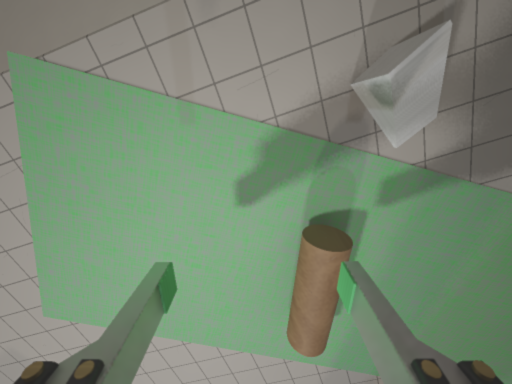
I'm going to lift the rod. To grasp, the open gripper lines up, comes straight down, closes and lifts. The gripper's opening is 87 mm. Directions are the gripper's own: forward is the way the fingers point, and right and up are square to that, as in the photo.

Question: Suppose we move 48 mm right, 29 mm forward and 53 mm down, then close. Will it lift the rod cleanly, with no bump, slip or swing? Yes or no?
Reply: No
